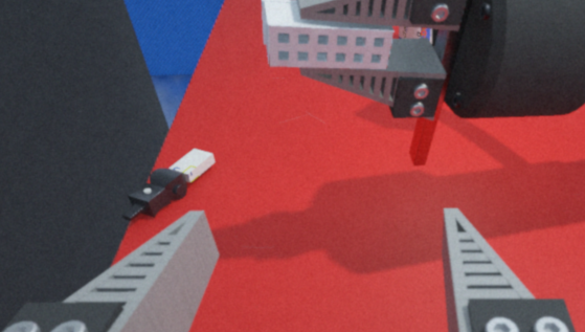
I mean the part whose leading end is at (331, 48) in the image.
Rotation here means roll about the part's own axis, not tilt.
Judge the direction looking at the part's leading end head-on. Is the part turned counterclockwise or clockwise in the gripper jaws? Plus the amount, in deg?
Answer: Clockwise, 1.7°
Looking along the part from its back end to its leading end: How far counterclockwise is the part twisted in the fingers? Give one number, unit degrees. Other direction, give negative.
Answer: 1.7
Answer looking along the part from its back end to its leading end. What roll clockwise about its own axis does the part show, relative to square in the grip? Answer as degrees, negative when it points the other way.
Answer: -1.7
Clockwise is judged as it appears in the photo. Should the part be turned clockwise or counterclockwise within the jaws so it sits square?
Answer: Counterclockwise
